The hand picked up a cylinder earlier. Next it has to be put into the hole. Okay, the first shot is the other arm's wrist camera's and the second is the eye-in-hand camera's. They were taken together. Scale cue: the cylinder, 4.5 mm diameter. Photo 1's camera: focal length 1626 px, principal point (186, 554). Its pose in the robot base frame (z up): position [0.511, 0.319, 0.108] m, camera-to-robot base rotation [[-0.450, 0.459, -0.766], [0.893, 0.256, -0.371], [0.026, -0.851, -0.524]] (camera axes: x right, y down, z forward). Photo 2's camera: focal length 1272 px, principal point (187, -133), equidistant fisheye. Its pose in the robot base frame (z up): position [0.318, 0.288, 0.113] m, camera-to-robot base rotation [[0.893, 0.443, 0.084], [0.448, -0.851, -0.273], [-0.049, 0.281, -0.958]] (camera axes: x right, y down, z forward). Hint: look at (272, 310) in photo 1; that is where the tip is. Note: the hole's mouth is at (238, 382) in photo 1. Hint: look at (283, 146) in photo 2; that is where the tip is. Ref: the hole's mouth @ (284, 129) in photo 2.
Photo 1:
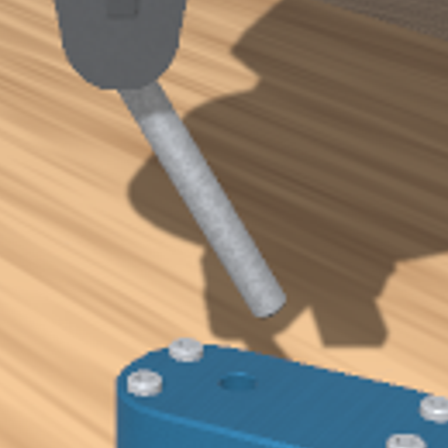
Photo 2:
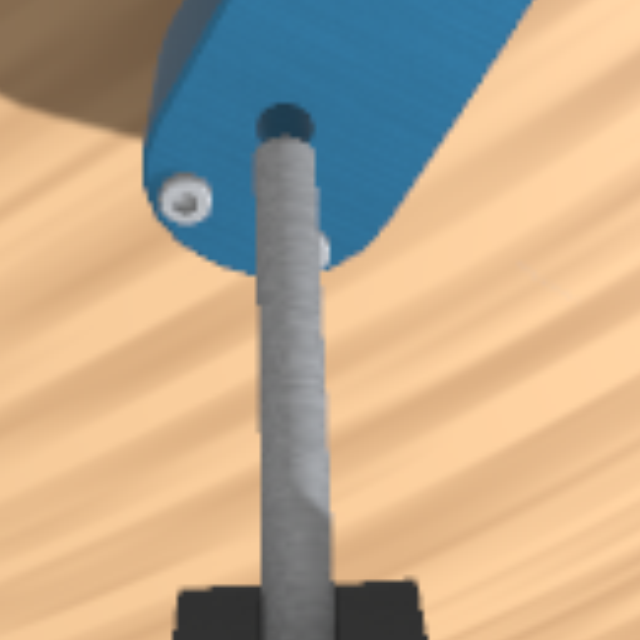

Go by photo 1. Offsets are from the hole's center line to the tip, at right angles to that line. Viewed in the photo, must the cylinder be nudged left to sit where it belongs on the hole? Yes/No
Yes
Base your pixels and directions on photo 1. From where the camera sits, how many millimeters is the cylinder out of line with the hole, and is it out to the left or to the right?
3.7 mm, to the right
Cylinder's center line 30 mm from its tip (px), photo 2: (296, 546)
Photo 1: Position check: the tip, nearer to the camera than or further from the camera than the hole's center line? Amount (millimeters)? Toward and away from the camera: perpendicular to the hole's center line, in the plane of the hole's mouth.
Further, 0.5 mm
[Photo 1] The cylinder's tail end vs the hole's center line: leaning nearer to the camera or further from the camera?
Nearer
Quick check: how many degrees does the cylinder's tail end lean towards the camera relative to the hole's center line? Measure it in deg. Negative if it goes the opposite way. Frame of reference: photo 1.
4
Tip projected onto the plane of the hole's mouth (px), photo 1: (268, 382)
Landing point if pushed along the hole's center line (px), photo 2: (281, 89)
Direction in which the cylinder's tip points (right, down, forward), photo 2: [0.01, -0.74, 0.67]
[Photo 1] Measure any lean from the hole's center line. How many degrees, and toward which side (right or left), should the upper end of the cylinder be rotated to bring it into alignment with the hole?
31° to the right
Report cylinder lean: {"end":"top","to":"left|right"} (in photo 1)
{"end":"top","to":"left"}
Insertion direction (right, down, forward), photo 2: [0.05, -0.28, 0.96]
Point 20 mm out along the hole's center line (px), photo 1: (245, 229)
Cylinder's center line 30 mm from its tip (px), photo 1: (145, 99)
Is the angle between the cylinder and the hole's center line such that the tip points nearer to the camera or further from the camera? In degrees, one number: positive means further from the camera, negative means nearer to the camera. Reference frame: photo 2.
-32
